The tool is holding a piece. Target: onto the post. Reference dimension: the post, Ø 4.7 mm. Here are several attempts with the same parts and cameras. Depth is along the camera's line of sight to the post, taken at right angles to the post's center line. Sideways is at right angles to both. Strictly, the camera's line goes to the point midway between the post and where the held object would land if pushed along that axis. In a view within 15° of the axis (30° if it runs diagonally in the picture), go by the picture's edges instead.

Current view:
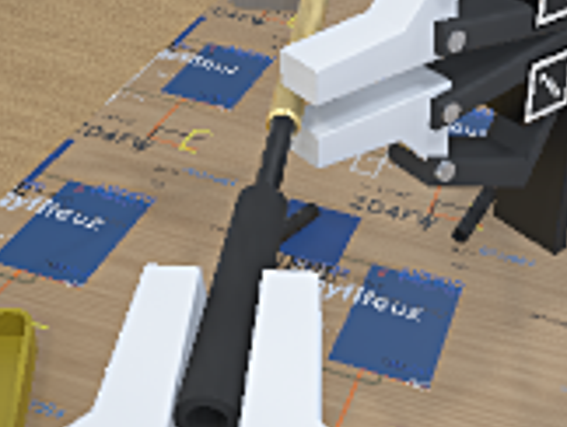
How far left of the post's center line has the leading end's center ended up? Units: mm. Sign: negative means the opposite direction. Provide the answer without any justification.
0.0
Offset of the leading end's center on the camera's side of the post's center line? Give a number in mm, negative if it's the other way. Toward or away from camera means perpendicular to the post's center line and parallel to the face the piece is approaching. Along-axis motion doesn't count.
0.0
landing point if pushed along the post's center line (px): x=265, y=193

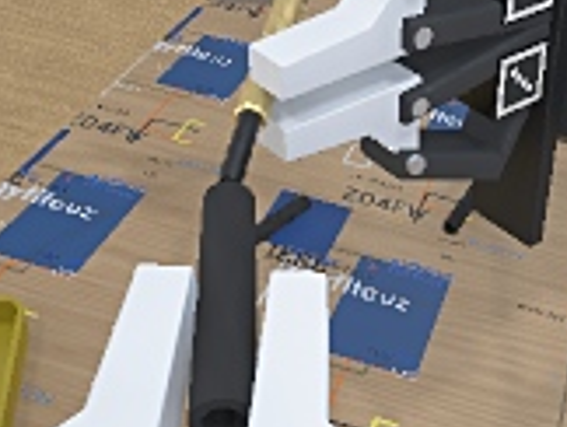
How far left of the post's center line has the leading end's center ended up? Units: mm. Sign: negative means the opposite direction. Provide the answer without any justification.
-0.9
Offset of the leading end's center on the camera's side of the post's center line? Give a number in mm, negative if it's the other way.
2.6
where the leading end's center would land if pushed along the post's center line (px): x=237, y=176

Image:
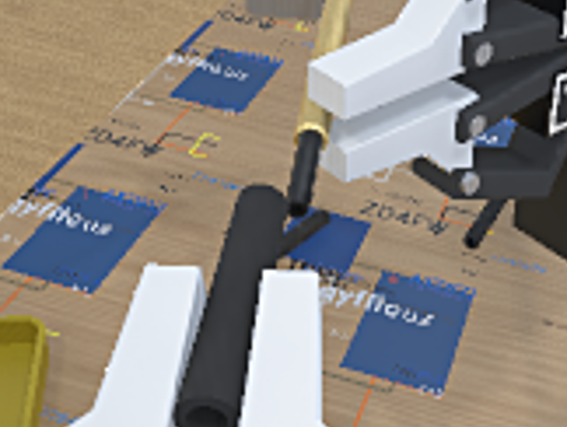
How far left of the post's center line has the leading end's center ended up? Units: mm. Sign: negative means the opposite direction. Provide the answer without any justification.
5.5
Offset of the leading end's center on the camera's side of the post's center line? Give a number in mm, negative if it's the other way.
0.0
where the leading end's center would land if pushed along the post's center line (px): x=263, y=202

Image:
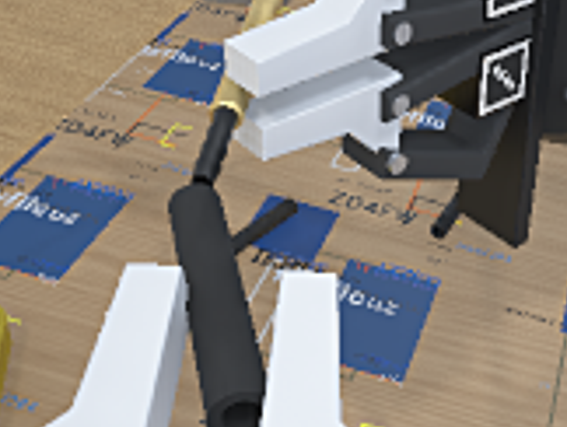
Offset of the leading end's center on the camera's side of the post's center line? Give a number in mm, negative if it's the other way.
-0.1
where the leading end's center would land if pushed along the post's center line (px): x=201, y=184

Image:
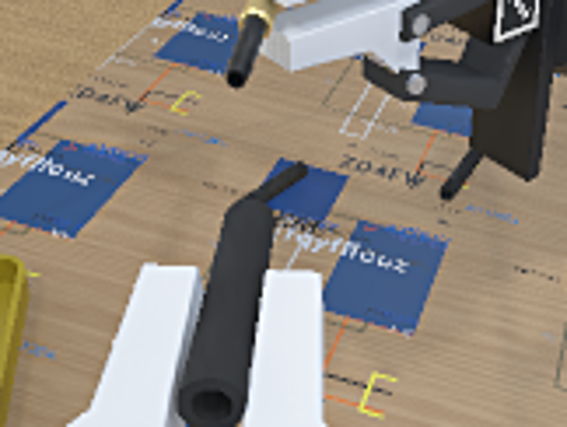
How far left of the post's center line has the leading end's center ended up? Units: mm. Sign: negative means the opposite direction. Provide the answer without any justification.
-9.3
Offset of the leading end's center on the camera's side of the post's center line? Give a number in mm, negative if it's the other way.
-12.1
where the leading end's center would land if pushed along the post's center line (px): x=268, y=150
